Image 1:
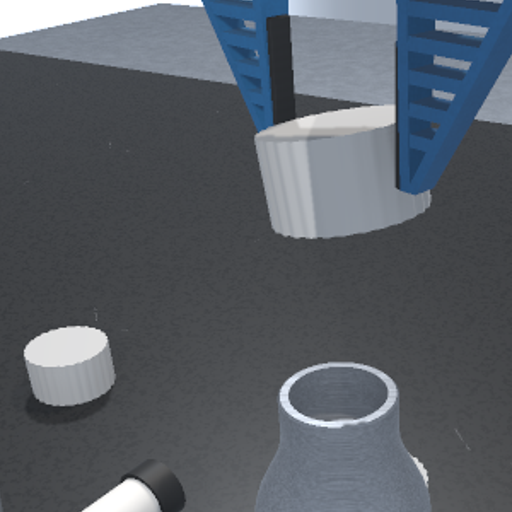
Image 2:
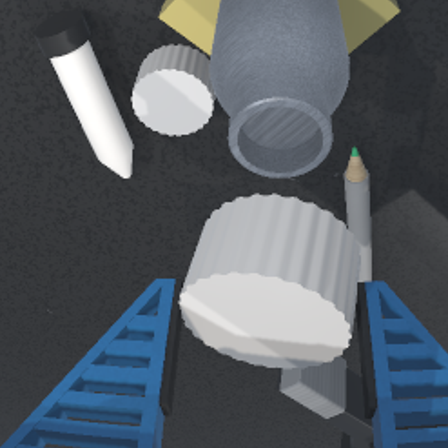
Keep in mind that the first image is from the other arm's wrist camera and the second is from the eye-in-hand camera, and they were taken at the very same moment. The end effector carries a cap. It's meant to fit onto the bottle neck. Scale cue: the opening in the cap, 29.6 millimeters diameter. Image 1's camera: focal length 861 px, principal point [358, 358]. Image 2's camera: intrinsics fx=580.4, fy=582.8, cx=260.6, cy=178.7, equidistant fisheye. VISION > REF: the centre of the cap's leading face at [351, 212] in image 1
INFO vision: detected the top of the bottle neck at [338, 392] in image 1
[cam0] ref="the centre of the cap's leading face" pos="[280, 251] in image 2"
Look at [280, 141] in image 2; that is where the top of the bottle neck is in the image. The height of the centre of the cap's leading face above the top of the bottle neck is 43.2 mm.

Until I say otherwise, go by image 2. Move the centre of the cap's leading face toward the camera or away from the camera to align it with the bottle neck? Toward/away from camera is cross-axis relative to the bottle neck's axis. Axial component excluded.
away
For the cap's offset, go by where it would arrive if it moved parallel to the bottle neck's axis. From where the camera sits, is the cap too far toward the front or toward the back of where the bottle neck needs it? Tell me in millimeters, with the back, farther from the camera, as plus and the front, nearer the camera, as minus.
-6.0 mm
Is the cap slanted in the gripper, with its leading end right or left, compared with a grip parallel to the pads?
right
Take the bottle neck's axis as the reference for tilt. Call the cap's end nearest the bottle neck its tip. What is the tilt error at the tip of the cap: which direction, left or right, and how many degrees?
Right, 10°
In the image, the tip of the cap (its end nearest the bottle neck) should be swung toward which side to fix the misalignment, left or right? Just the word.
left
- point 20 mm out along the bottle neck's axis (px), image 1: [335, 318]
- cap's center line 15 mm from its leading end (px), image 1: [339, 142]
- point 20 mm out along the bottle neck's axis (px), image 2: [280, 193]
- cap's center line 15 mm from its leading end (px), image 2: [267, 309]
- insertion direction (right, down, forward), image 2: [0.02, -0.69, 0.72]
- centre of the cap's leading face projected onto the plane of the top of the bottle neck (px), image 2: [280, 124]
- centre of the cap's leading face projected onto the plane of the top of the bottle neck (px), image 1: [356, 382]
